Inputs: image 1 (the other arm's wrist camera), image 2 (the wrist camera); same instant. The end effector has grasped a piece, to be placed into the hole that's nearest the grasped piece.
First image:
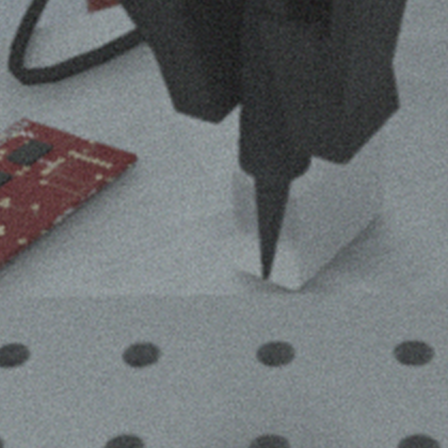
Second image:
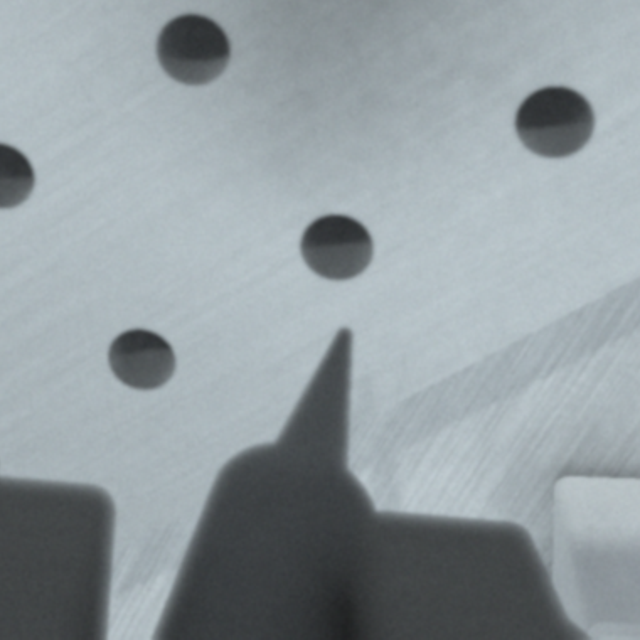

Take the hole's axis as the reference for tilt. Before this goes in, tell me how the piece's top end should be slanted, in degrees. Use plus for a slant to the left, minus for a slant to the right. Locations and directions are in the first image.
+5°
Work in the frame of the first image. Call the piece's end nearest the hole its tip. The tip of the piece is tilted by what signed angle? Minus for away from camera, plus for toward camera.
-5°
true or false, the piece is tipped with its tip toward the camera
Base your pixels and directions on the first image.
false
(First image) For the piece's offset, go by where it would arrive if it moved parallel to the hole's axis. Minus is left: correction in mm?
1.1 mm
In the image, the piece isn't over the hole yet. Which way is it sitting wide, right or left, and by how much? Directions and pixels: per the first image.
Left, 1.1 mm
